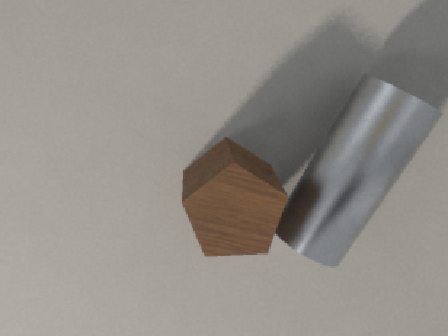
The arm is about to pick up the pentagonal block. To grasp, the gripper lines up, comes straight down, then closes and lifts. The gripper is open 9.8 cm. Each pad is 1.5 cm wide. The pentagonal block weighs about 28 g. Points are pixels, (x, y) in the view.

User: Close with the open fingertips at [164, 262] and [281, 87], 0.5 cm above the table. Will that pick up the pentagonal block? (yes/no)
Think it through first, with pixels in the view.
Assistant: Way in: clear.
The fingers overlap it by 3.7 cm from their tips.
Width at the pads: 3.8 cm
Once gripped, the pads press on it head-on.
Weight: about 28 g
Center of mass: [230, 196], 0.5 cm horizontally from the middle of where it's gripped
The pads can hold that.
Answer: yes
